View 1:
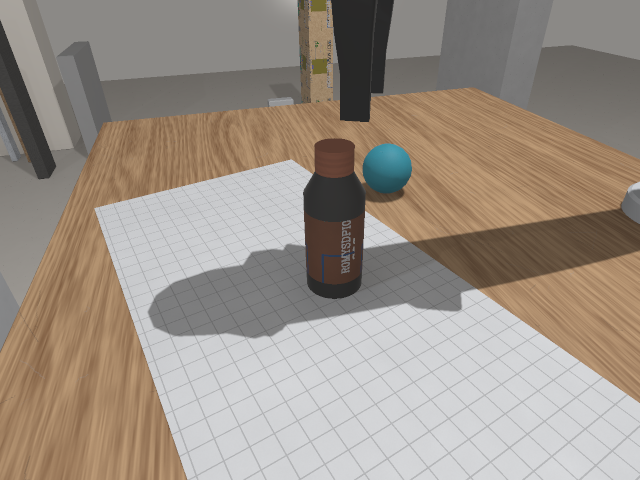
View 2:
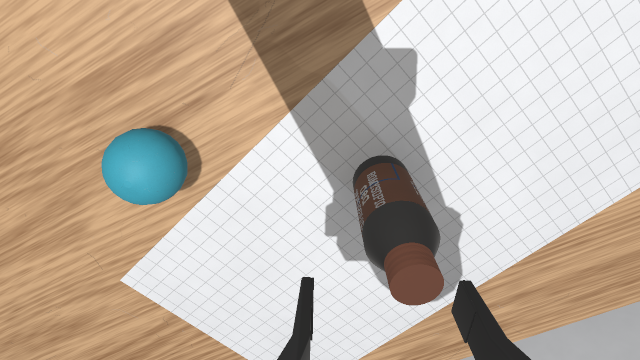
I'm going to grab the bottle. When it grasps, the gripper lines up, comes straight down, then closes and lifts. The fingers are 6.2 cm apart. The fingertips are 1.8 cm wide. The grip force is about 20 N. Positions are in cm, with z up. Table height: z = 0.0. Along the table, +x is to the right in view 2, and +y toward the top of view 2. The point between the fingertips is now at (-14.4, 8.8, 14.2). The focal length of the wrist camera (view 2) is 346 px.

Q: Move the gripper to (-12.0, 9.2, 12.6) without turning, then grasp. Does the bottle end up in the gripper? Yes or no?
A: No
